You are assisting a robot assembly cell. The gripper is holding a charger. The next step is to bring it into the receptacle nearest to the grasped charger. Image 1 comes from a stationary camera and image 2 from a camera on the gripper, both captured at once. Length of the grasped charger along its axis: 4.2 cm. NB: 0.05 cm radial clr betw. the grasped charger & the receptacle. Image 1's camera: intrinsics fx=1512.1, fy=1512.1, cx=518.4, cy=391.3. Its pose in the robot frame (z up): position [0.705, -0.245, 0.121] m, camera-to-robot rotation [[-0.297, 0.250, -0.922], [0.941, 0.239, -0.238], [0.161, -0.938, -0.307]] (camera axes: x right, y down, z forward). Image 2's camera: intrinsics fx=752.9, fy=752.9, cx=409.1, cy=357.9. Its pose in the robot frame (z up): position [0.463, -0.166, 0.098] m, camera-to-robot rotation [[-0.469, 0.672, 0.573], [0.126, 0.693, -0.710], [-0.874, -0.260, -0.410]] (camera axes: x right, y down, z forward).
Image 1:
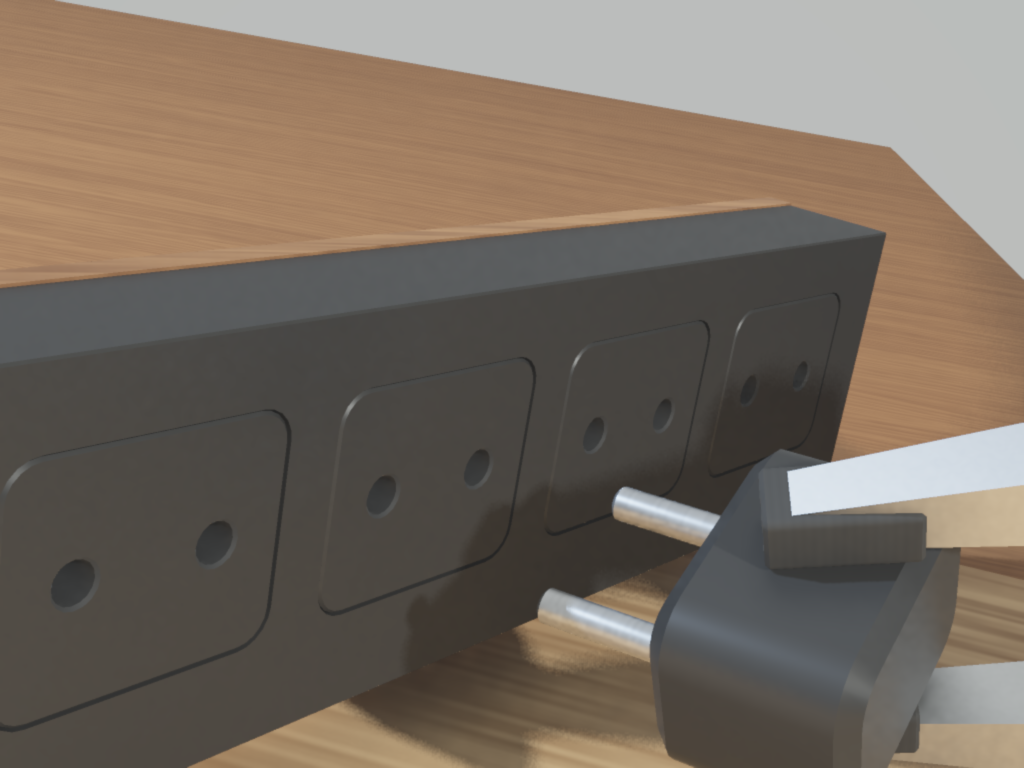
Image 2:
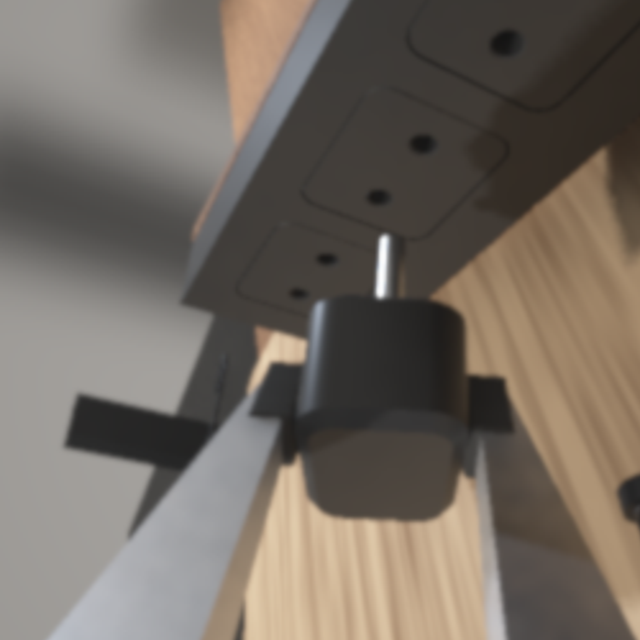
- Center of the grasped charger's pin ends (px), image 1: [582, 551]
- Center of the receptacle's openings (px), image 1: [433, 481]
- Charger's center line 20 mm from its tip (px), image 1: [730, 601]
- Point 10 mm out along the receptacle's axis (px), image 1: [490, 508]
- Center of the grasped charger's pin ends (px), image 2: [392, 277]
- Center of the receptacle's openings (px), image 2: [400, 173]
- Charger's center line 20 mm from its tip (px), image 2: [387, 364]
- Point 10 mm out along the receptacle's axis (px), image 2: [397, 213]
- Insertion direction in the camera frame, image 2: [0.05, -0.89, 0.45]
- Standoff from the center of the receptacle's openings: 25.0 mm
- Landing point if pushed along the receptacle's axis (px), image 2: [400, 173]
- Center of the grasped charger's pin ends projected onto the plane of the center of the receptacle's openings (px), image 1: [433, 481]

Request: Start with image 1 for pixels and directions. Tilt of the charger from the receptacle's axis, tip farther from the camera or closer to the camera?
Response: Closer

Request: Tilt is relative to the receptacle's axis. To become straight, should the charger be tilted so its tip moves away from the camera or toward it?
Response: It should be tilted so its tip moves away from the camera.

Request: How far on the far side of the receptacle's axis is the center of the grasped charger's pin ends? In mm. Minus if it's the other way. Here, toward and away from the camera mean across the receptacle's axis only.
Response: 0.0

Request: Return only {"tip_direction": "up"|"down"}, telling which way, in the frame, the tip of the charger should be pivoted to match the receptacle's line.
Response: {"tip_direction": "up"}

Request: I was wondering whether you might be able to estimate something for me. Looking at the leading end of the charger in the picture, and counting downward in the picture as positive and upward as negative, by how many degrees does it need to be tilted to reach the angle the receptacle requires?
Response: -6°

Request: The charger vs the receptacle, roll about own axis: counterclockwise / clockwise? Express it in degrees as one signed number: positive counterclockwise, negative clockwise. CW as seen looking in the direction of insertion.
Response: 27

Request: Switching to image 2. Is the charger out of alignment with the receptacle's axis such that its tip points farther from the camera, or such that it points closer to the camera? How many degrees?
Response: 8 deg farther
